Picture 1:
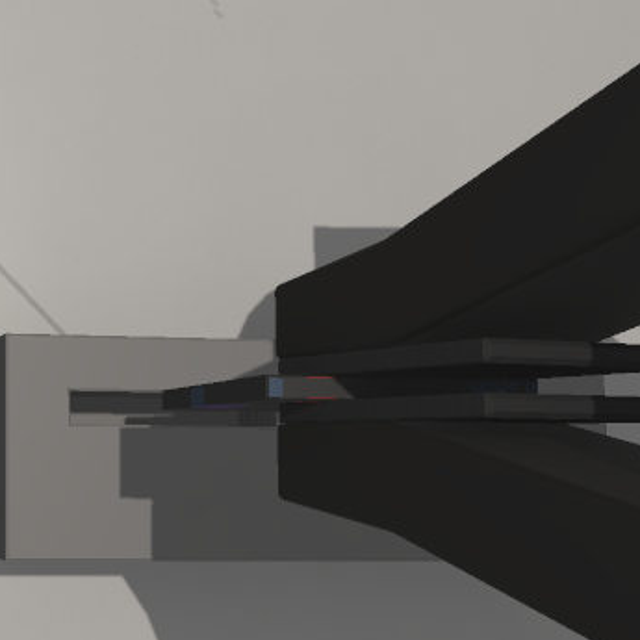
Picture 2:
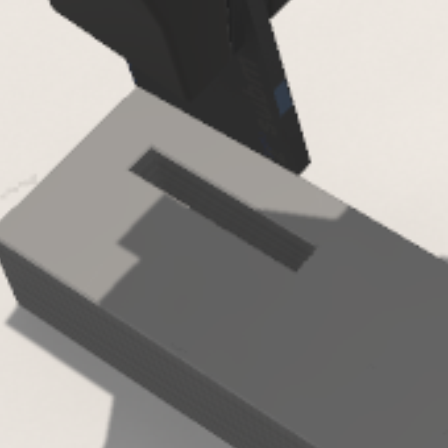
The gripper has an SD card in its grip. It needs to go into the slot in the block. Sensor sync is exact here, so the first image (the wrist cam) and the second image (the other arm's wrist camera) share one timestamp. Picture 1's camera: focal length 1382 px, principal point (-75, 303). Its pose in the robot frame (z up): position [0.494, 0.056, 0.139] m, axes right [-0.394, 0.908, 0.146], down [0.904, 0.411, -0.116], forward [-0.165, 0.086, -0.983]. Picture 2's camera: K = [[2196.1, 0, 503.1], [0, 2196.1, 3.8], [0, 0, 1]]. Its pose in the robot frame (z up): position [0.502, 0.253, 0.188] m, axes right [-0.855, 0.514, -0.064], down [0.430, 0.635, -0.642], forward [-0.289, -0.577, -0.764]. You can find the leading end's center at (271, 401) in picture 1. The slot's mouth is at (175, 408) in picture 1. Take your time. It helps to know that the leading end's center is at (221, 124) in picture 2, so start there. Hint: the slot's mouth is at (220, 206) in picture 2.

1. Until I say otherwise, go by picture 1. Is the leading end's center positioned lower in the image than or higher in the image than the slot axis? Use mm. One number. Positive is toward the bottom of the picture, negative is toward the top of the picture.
0.5
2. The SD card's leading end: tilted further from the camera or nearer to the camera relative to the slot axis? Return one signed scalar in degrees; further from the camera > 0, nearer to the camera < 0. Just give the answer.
2
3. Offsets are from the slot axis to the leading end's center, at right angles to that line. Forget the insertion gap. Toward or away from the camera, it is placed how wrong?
Too far away from the camera
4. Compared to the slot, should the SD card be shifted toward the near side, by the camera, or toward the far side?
Toward the near side, 4.2 mm.
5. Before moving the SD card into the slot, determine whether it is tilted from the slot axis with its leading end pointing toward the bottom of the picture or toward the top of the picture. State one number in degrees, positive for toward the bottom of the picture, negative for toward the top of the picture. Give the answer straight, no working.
0
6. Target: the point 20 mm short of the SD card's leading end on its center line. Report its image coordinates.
(346, 394)
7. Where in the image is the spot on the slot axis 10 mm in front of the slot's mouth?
(203, 405)
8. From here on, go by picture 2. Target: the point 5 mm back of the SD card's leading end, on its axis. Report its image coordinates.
(212, 95)
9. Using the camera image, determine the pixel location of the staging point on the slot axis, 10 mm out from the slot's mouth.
(206, 156)
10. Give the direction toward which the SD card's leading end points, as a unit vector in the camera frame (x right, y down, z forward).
[0.11, 0.65, 0.75]
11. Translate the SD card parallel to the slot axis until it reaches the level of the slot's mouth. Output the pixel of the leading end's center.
(248, 223)
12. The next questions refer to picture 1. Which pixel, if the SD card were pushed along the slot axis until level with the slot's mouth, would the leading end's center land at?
(208, 409)
